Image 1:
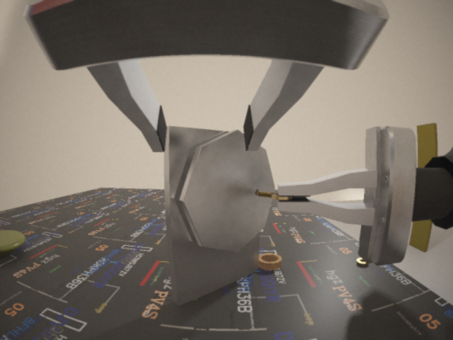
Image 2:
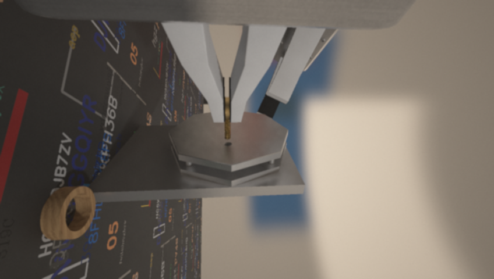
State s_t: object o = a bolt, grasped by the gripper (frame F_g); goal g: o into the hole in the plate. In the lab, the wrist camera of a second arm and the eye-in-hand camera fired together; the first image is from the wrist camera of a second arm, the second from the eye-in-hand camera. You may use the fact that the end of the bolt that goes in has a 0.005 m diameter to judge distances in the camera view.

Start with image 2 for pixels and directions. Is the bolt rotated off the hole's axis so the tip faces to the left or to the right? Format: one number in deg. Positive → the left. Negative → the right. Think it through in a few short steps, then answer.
Tip at (227, 138)
30 mm back along its center line: (227, 102)
If it were straight, that would be at (227, 102)
The difference has a component of 0.0 px to the right
At about 1.36 px/mm, that's 0.0 / 1.36 = 0.0 mm
Its back end leans asin(0.0 / 30) = 0° that way
So: 0
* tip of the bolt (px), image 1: (258, 193)
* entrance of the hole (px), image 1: (257, 192)
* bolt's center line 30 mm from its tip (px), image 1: (286, 197)
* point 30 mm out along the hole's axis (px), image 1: (284, 196)
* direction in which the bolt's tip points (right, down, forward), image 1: [-0.67, -0.03, 0.74]
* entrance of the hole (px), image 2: (227, 144)
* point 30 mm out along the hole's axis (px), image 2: (227, 108)
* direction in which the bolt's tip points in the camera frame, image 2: [-0.03, 0.88, 0.48]
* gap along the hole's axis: 3.7 mm
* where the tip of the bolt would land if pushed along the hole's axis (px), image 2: (227, 142)
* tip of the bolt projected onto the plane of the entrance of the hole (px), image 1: (255, 193)
